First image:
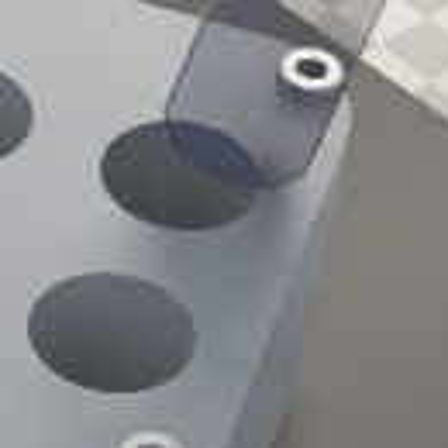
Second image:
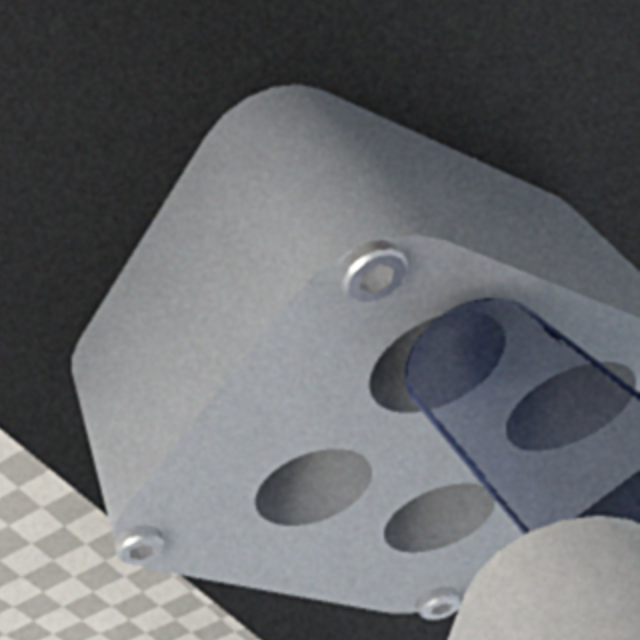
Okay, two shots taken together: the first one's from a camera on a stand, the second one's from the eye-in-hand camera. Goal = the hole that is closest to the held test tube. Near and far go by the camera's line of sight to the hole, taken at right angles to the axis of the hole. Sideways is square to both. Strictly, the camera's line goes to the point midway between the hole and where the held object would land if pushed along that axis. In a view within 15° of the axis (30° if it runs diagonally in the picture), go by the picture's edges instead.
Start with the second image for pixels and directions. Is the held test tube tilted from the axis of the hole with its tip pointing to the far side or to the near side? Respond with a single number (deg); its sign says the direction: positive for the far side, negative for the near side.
15
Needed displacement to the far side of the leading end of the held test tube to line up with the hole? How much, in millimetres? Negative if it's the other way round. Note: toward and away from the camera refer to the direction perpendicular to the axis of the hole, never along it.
3
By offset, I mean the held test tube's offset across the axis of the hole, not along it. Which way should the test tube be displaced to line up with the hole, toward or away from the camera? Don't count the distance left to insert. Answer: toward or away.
away
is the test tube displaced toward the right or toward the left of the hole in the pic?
toward the right
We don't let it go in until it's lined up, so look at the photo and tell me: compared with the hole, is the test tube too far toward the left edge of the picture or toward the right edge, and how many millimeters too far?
Toward the right edge, 3 mm
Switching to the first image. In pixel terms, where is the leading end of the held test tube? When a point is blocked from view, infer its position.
(232, 145)
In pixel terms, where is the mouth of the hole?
(180, 174)
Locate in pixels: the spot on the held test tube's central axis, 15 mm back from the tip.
(291, 14)
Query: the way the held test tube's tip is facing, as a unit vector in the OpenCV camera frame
[-0.30, 0.67, 0.68]
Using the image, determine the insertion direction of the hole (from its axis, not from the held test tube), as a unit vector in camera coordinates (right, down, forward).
[-0.07, 0.60, 0.80]
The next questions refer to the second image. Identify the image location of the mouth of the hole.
(436, 365)
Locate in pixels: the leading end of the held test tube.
(470, 357)
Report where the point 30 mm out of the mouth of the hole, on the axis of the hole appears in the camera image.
(580, 575)
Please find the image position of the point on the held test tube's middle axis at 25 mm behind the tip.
(602, 485)
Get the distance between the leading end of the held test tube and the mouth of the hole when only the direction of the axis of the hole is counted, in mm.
4 mm
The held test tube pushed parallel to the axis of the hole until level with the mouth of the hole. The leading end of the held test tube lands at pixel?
(453, 334)
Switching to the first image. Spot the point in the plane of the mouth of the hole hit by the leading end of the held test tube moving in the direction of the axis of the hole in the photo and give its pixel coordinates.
(227, 176)
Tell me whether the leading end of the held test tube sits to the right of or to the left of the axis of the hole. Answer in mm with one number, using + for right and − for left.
4
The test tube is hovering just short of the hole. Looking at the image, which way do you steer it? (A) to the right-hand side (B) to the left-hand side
B
